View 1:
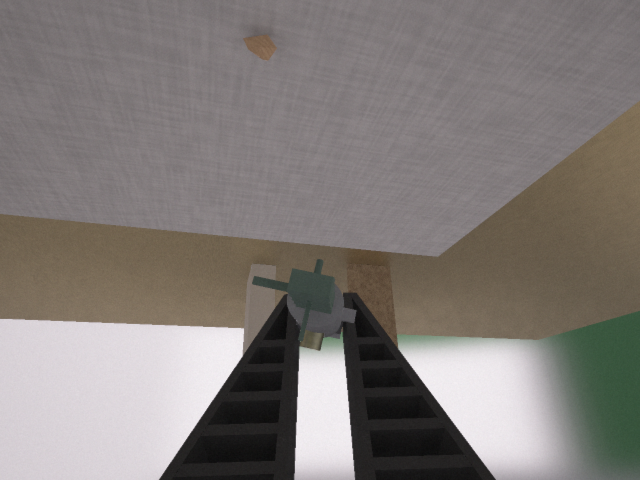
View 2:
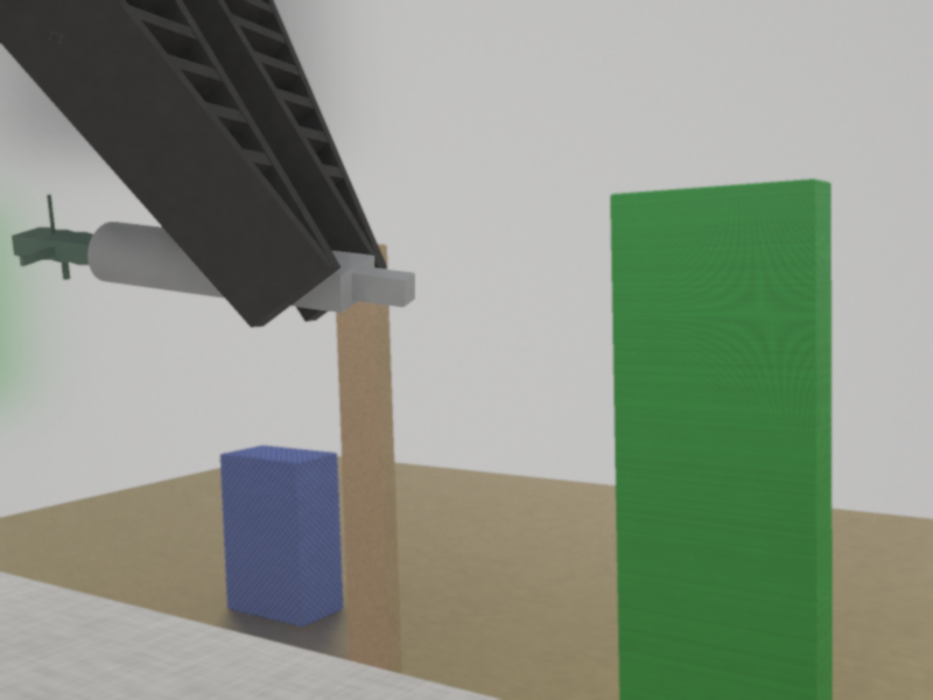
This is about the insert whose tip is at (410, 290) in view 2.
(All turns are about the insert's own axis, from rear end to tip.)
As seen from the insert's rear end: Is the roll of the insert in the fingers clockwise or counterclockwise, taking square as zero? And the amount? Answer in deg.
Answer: 14° clockwise
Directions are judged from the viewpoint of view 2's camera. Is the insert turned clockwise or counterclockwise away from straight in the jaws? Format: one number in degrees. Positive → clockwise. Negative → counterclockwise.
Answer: -14
